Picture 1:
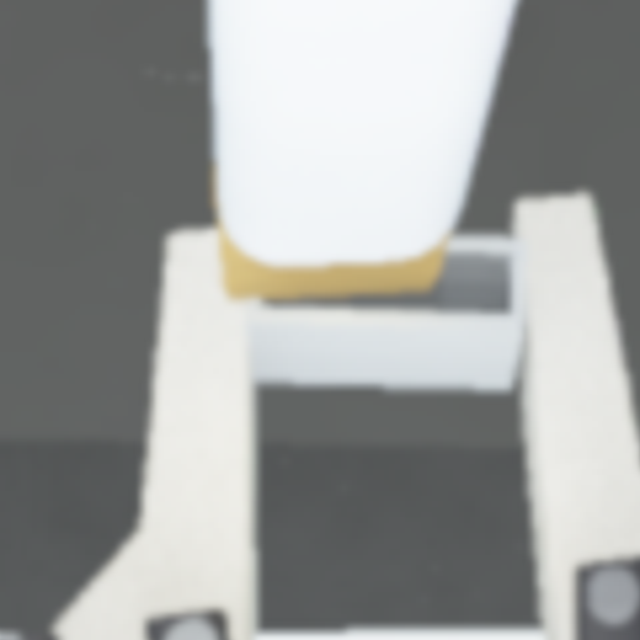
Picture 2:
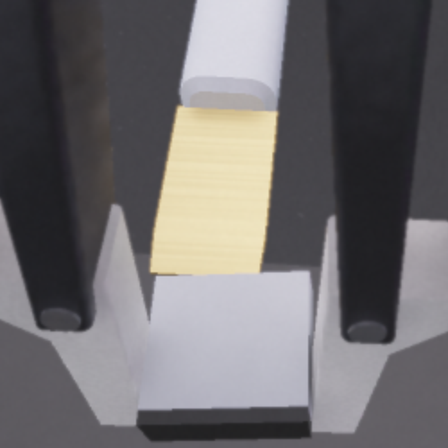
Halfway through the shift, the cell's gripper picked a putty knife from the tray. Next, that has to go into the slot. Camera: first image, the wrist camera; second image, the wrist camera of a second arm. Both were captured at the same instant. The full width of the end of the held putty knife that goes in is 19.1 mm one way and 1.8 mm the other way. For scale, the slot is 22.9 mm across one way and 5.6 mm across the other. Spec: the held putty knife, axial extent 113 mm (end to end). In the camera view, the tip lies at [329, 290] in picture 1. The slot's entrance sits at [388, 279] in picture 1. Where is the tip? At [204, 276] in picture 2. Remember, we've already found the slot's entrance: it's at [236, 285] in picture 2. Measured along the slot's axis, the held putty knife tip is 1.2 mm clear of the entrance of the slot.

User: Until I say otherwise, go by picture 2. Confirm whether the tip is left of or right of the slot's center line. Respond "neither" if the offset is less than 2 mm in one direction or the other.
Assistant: left
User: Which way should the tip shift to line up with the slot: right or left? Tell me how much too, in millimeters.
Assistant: right, 5.5 mm
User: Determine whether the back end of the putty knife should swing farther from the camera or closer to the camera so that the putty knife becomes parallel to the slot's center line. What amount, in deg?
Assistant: farther, 1°
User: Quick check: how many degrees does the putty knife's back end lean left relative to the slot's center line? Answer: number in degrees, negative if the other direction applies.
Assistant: -2
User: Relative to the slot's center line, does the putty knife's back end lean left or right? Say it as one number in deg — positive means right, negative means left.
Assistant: 2
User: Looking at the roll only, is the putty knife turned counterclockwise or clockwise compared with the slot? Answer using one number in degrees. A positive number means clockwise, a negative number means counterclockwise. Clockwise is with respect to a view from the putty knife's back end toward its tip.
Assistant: -5
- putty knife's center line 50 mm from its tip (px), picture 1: [347, 113]
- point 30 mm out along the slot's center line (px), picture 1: [390, 179]
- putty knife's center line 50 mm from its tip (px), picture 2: [235, 63]
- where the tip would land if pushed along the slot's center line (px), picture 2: [203, 282]
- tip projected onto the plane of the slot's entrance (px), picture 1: [329, 294]
